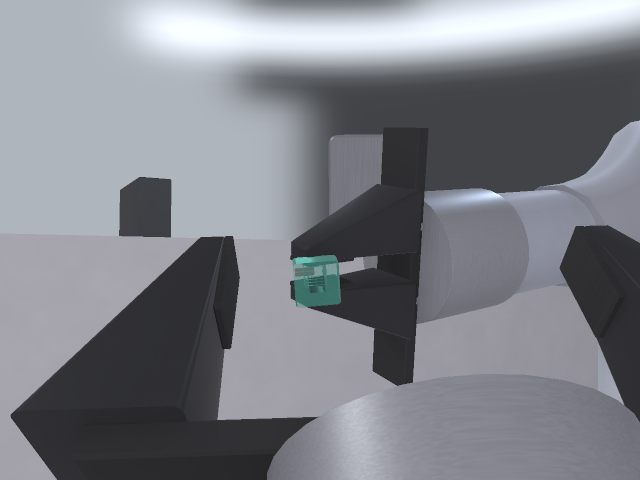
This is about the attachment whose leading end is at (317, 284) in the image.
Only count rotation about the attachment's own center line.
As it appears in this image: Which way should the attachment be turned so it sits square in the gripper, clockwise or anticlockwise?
clockwise
